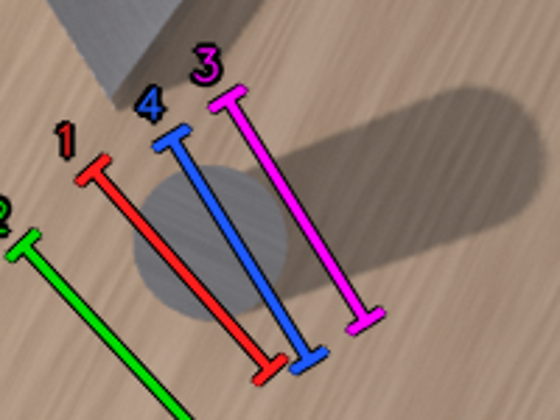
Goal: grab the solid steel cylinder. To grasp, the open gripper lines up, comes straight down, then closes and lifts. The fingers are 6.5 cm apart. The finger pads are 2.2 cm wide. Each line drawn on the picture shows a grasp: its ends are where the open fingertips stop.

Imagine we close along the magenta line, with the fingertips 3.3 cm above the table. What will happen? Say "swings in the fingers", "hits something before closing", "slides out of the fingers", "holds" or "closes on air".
slides out of the fingers
